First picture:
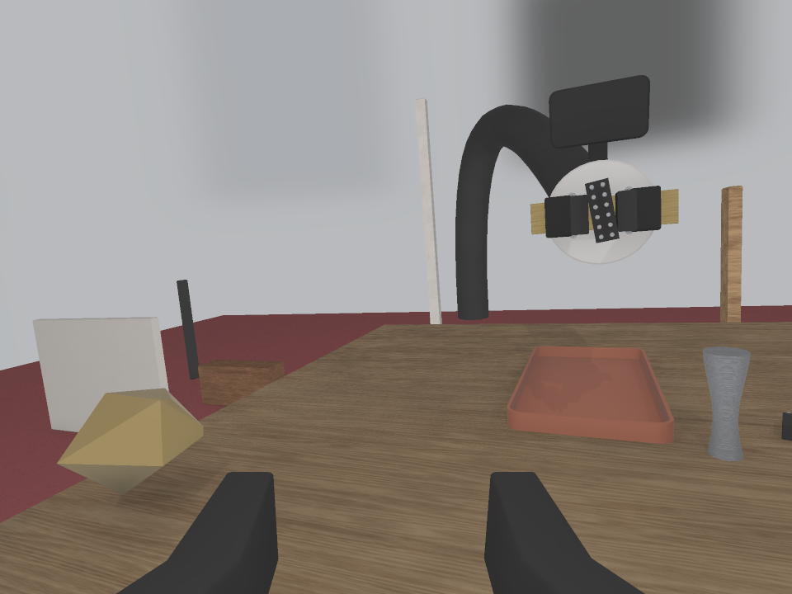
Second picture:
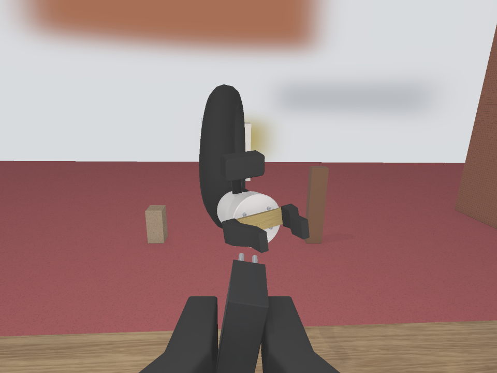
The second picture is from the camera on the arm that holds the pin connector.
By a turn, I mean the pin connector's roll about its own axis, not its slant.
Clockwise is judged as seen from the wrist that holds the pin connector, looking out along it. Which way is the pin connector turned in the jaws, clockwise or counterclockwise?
Clockwise

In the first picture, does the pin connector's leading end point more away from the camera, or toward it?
Toward

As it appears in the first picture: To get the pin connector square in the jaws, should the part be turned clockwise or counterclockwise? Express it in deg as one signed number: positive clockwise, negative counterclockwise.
9

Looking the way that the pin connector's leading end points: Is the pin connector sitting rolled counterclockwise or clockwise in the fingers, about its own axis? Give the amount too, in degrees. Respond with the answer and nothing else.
Clockwise, 9°
